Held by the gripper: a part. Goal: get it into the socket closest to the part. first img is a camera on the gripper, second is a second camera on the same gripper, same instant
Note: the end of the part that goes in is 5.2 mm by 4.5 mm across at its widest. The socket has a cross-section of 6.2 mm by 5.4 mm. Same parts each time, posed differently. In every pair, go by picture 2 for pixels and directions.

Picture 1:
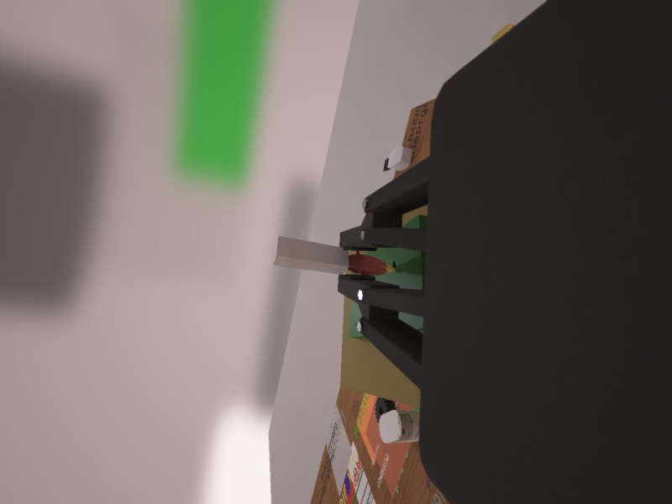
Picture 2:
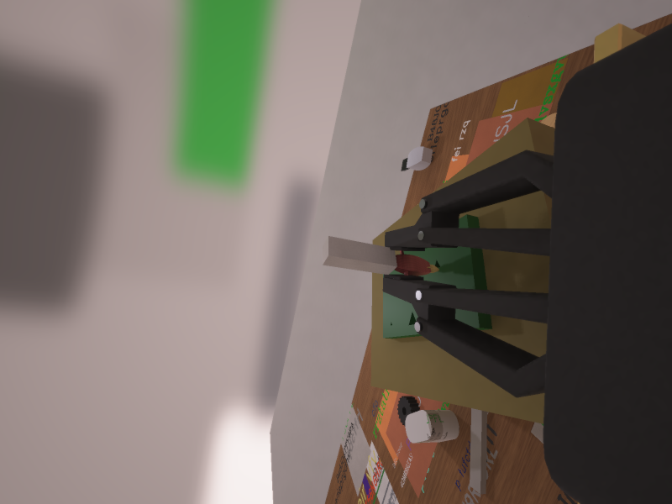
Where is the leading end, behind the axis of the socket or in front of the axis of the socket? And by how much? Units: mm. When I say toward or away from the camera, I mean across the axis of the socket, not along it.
In front, 2 mm
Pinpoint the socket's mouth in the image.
[436, 265]
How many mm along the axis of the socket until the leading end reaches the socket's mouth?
0 mm

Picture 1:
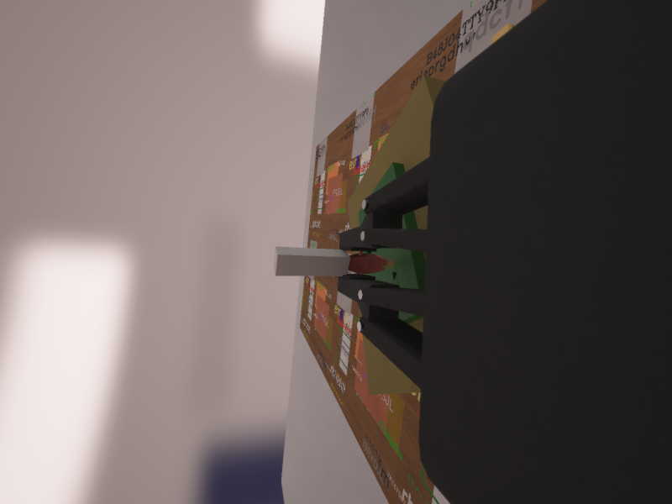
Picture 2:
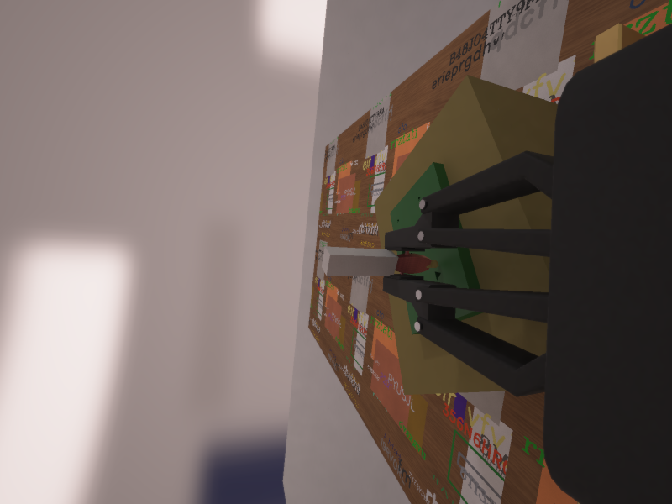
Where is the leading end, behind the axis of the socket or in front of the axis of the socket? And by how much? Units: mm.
In front, 1 mm
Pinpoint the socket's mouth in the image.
[437, 275]
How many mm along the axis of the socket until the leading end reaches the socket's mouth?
1 mm
